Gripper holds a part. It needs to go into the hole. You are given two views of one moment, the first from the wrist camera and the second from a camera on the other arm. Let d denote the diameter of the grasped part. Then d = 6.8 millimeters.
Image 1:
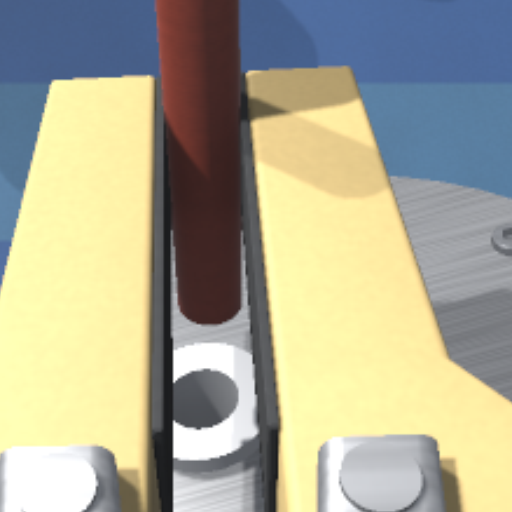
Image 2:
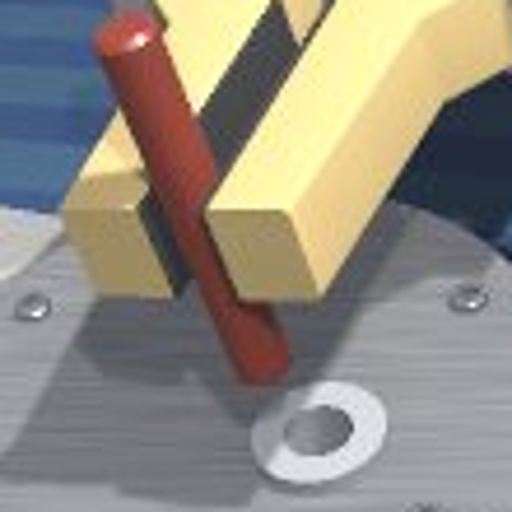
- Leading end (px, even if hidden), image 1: x=210, y=305
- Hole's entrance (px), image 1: x=201, y=398
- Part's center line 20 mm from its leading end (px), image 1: x=204, y=157
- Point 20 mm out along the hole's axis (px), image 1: x=170, y=271
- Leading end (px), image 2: x=266, y=370
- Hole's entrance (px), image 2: x=318, y=431
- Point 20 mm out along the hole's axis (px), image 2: x=282, y=302
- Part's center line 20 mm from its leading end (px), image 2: x=206, y=227
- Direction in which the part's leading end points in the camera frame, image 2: [0.24, 0.65, 0.72]
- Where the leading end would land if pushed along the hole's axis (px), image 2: x=288, y=444
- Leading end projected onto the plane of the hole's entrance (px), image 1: x=225, y=376

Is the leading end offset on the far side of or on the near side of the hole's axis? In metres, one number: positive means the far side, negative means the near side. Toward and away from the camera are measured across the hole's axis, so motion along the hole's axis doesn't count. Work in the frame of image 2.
-0.0007

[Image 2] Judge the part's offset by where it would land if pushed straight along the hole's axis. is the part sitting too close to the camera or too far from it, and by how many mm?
too close to the camera, 0.7 mm

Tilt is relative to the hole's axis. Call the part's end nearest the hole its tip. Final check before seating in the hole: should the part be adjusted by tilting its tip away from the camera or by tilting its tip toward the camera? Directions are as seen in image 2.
It should be adjusted by tilting its tip 5° away from the camera.

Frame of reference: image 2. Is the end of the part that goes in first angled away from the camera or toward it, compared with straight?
toward

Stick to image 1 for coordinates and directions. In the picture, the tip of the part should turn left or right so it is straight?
right

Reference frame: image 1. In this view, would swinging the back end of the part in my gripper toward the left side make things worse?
No
